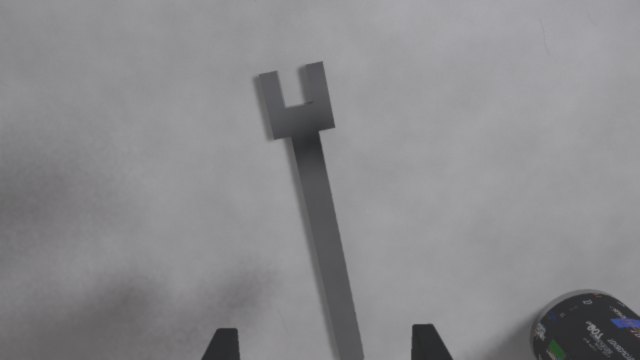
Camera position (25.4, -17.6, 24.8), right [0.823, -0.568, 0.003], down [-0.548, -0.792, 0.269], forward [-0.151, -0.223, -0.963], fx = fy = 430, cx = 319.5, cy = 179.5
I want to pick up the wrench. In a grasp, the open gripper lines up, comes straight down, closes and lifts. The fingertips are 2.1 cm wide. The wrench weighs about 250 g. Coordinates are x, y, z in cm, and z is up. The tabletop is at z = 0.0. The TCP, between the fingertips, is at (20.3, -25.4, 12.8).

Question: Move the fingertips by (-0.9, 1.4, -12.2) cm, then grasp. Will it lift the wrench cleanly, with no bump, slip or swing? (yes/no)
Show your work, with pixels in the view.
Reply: Open fingertips: (249, 210) and (343, 208)
Their height above the table: 0.5 cm
Way in: clear.
The fingers overlap it by 0.4 cm from their tips.
Width at the pads: 1.7 cm
Once gripped, the pads press on it head-on.
Weight: about 250 g
Center of mass: (322, 213), 0.3 cm horizontally from the middle of where it's gripped
The pads can hold that.
Answer: yes

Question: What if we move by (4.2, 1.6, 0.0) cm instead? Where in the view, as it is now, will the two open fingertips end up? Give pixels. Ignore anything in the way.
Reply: (319, 251) and (503, 247)

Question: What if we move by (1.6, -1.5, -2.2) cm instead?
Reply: (308, 324) and (456, 320)
